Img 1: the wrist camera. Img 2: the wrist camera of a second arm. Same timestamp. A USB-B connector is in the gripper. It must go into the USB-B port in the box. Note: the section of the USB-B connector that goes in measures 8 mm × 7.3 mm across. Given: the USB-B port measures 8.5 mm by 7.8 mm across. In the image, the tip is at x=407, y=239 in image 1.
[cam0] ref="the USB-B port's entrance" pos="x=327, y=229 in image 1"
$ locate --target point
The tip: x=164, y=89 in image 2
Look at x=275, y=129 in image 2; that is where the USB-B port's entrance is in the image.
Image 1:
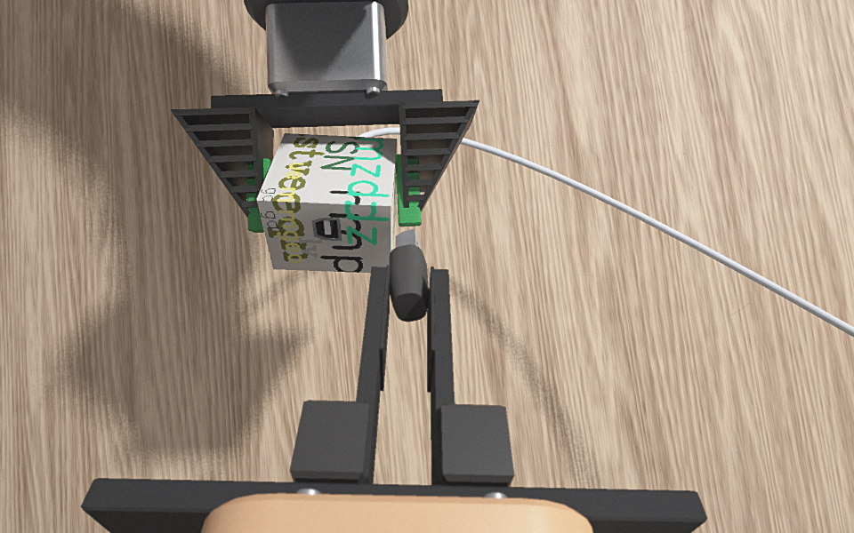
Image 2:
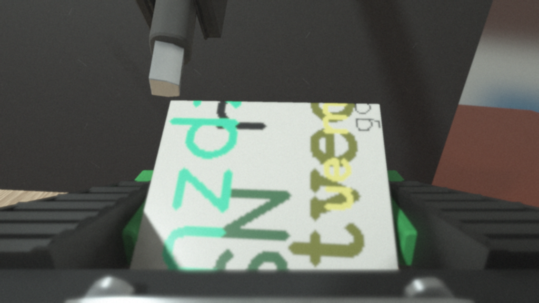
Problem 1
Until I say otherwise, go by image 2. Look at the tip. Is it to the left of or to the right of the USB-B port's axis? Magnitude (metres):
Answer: left, 0.0294 m
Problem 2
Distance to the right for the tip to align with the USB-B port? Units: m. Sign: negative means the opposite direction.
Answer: 0.0294
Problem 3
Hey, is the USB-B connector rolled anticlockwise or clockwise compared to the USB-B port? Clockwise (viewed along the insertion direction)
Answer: anticlockwise
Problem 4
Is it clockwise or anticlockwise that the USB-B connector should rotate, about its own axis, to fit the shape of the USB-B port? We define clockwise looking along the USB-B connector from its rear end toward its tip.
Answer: clockwise
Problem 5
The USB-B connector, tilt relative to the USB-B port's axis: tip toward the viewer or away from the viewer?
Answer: away
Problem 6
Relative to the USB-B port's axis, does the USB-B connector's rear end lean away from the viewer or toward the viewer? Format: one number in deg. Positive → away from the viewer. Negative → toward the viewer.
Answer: -5.2
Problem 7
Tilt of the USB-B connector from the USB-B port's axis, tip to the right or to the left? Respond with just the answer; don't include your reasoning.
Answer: right
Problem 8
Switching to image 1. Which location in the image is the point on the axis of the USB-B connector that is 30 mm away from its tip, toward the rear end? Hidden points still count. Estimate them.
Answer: x=409, y=297
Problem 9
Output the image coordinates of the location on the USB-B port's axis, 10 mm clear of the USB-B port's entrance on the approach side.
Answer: x=322, y=247
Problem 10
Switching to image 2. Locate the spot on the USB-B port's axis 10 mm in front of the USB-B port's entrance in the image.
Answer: x=277, y=97
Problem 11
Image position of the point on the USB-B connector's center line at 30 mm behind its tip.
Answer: x=178, y=1
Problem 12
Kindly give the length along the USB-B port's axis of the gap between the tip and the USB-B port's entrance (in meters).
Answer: 0.0089 m
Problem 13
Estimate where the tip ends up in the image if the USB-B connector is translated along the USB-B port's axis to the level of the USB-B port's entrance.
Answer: x=157, y=117
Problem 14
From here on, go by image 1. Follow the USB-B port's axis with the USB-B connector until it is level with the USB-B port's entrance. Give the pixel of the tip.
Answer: x=408, y=223
